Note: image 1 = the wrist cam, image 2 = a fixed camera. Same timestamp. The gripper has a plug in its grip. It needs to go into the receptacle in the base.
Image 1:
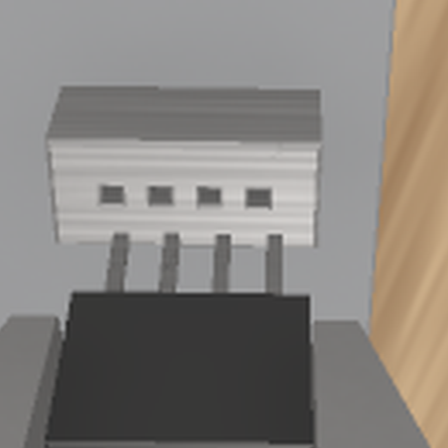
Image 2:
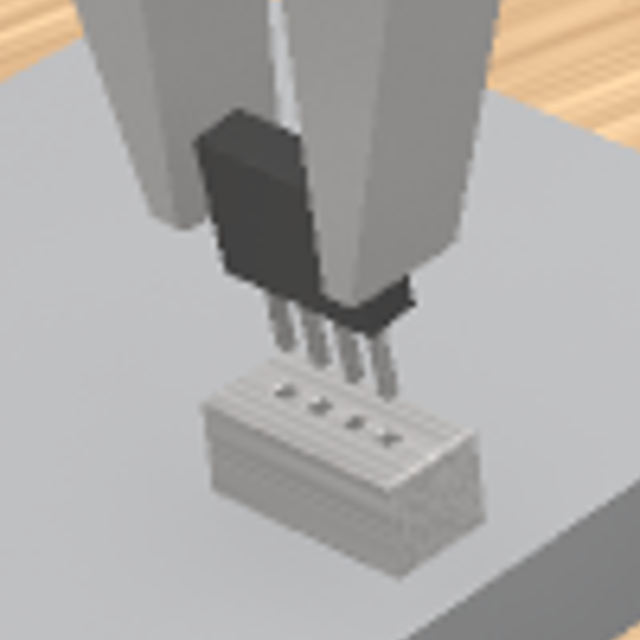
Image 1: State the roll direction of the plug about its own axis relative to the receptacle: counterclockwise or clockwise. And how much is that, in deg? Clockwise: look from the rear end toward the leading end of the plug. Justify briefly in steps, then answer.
Across its leading end, its midline runs from (113, 237) to (281, 240)
Matched to the receptacle, that would run from (113, 237) to (281, 240)
So it's rolled about 0°
So: 0 deg
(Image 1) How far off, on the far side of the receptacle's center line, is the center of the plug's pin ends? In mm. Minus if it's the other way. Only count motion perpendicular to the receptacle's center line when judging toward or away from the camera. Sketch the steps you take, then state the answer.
Image 1: leading end at (197, 239), receptacle at (185, 197)
Image 2: leading end at (338, 370), receptacle at (337, 413)
Let g be the gap along the axis, d the offset away from image 1's camera, and s the offset to the right in image 1
s ≈ 1.2 mm
In image 1 it looks 2.7 mm out along the axis: 0.55 g + 0.84 d - 0.01 s = 2.7
In image 2 it looks 3.1 mm out along the axis: 0.83 g - 0.31 d - 0.46 s = 3.1
Solving: g = 4.5 mm, d = 0.3 mm
So: 0.3
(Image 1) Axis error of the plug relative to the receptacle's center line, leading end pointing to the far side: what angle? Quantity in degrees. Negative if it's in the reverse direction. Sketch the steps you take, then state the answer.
If it were straight, the plug would be seen about 35° from end-on
It's seen about 41° from end-on
Its rear end leans 41 - 35 = 6° to the far side, so its leading end points to the near side
So: -6
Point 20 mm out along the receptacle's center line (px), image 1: (163, 383)
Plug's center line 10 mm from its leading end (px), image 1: (189, 343)
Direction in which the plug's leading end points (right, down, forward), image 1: [0.01, -0.66, 0.75]
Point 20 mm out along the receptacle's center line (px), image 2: (310, 183)
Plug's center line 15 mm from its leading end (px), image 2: (301, 209)
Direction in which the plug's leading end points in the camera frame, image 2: [0.07, 0.83, 0.55]
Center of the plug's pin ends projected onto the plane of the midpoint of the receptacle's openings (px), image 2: (344, 421)
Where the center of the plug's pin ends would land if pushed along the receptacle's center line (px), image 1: (201, 203)
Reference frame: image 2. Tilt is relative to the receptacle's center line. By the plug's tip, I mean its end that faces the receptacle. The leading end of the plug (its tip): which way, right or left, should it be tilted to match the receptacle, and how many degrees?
Left, 5°
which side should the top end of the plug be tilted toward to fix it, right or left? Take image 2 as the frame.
right
